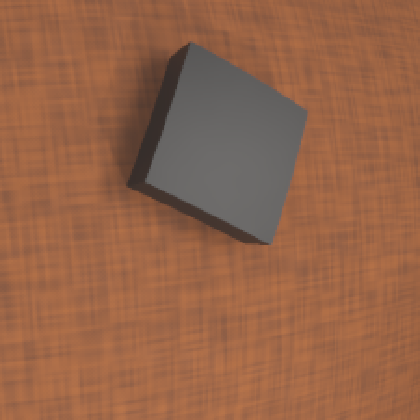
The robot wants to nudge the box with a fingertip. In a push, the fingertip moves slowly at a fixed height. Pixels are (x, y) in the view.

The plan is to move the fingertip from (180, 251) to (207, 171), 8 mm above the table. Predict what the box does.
It slides along with almost no turn.
